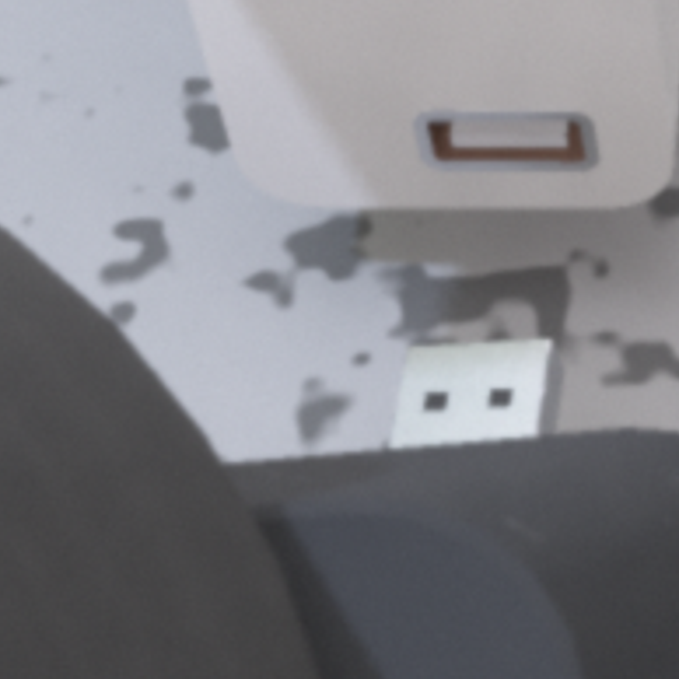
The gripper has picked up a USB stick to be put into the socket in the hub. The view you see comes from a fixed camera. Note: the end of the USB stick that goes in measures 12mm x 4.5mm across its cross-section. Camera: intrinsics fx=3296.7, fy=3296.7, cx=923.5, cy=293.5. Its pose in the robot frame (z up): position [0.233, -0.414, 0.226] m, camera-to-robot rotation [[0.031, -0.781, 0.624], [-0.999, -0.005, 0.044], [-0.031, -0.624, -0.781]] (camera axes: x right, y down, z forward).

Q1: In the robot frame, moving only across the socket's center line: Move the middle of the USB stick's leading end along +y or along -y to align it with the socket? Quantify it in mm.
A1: 0 mm

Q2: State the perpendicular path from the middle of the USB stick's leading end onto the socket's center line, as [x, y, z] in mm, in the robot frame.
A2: [0.0, 0.1, 3.5]

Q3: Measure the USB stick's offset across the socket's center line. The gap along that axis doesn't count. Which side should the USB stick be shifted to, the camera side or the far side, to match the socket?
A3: The camera side, 3 mm.

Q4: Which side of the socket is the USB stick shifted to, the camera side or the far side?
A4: The far side, 3 mm.

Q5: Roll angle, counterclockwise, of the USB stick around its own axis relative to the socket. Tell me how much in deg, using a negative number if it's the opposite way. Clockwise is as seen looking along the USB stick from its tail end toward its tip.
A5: 8.3

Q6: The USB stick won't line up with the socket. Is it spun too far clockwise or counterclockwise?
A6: It's spun 8.3° too far counterclockwise.

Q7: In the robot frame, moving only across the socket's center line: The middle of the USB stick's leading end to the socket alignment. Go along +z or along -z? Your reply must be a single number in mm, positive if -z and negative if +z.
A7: -4

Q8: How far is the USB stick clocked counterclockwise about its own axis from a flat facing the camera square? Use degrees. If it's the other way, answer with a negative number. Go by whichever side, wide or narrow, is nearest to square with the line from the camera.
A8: 21.8

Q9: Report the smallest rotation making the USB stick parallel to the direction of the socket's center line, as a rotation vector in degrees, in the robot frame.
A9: [0, 2, 2]

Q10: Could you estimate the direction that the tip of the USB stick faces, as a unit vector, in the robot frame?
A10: [1.00, -0.03, 0.03]
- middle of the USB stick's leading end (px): (486, 357)
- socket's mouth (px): (506, 141)
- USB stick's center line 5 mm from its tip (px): (477, 408)
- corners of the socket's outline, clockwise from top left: (425, 119), (579, 120), (586, 161), (435, 161)
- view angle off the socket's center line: 49.5°
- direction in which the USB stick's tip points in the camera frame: [0.06, -0.80, 0.60]
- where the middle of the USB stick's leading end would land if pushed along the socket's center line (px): (513, 169)
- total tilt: 2.2°
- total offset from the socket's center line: 4 mm
